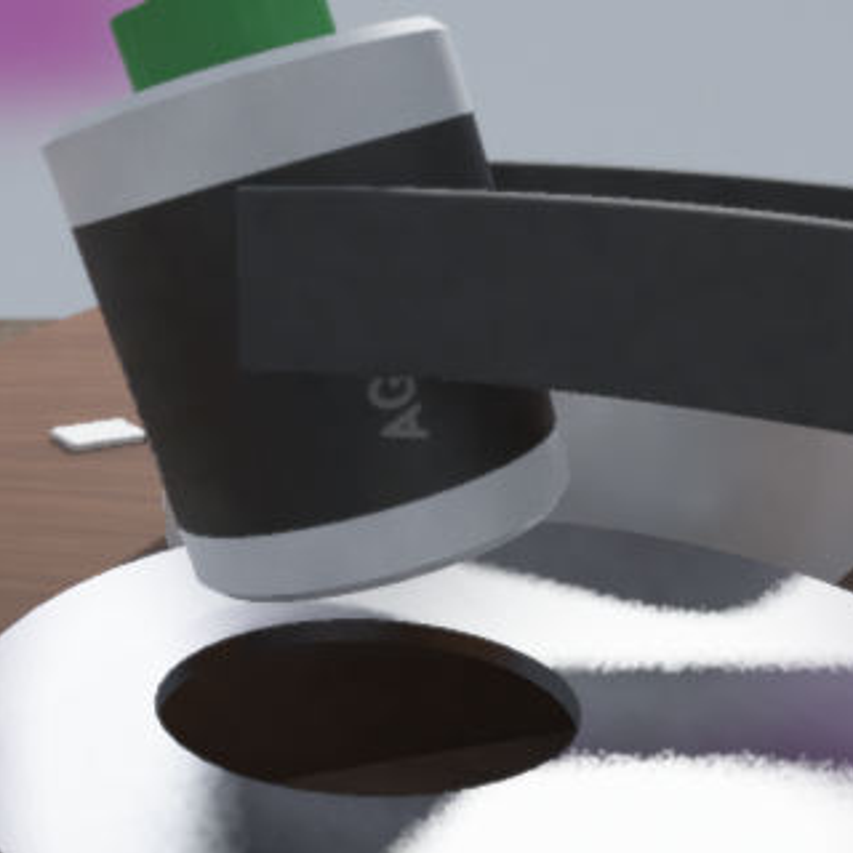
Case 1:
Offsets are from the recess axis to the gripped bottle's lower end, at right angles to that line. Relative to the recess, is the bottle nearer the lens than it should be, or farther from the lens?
Farther
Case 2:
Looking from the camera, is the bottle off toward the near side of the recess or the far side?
Far side
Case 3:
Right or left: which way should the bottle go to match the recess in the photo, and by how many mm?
Left, 1.5 mm
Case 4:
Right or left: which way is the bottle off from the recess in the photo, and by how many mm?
Right, 1.5 mm
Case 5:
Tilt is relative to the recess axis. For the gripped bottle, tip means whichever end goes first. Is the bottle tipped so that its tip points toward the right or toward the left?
Its tip points toward the right.
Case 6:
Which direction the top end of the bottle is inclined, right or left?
It is inclined to the left.
